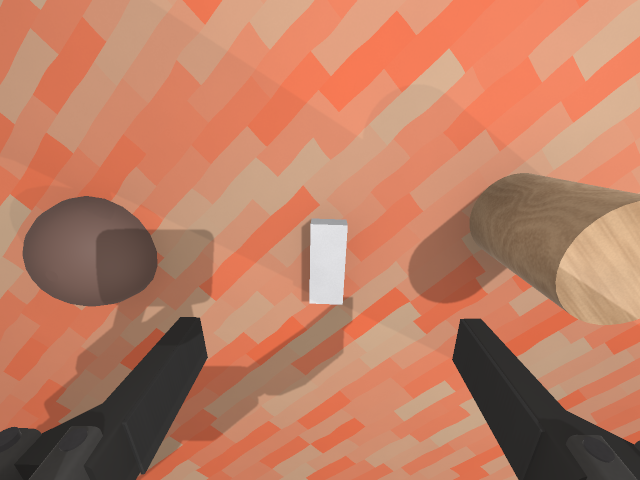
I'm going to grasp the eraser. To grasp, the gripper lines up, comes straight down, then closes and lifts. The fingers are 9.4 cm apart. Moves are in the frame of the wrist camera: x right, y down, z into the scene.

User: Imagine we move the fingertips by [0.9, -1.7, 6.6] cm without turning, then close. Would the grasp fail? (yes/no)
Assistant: no

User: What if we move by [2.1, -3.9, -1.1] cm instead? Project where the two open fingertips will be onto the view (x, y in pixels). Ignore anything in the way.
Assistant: [253, 234] and [538, 233]

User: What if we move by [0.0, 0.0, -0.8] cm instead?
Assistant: [194, 346] and [467, 348]

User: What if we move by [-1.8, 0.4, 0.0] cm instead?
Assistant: [158, 347] and [408, 349]

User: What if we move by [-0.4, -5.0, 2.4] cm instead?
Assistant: [216, 212] and [420, 211]
